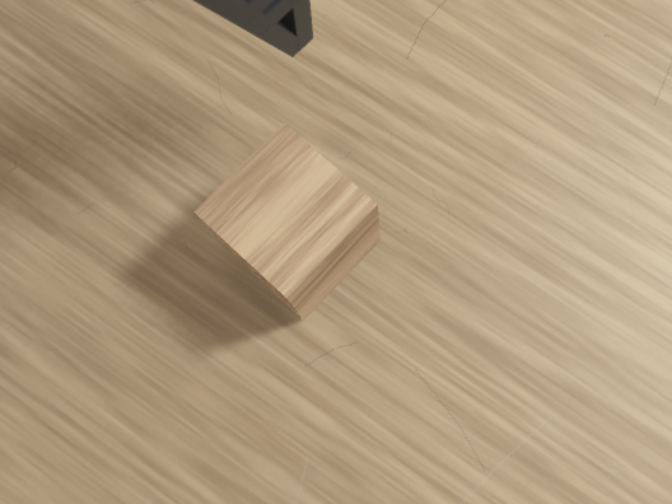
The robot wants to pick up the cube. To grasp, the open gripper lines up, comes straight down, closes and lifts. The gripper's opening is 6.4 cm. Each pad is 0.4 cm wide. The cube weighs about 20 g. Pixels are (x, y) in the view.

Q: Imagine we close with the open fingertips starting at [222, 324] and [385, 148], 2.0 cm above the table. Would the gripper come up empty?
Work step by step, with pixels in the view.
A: Way in: clear.
The fingers overlap it by 1.3 cm from their tips.
Width at the pads: 3.2 cm
Once gripped, the pads press on it head-on.
Weight: about 20 g
Center of mass: [294, 227], 0.5 cm horizontally from the middle of where it's gripped
The pads can hold that.
Answer: No.
